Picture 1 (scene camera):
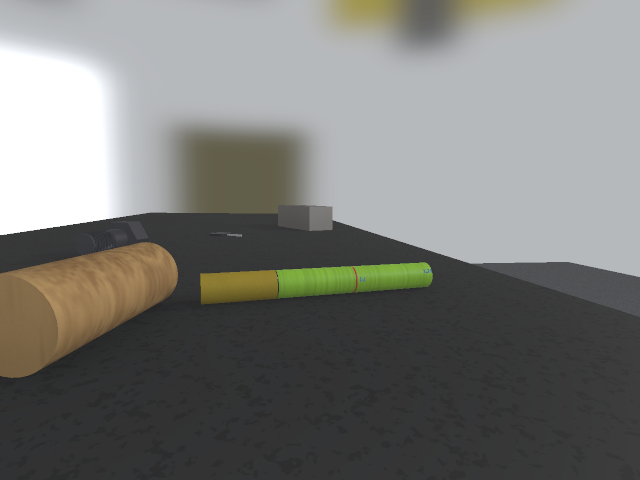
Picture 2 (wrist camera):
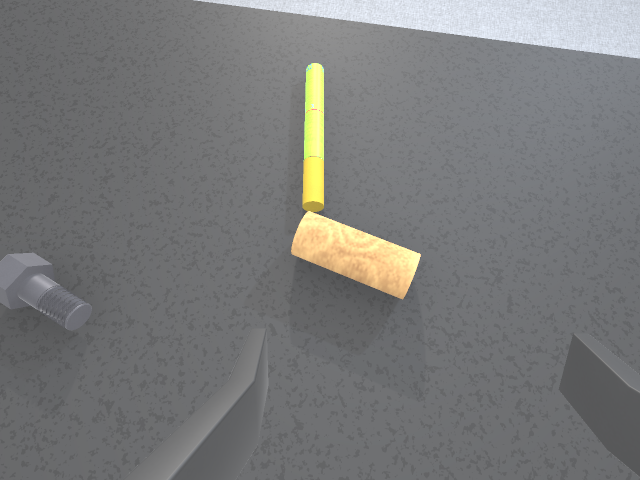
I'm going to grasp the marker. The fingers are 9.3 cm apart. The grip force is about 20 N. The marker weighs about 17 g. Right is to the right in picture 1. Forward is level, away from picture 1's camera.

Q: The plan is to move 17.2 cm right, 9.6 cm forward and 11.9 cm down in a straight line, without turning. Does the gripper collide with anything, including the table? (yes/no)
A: no
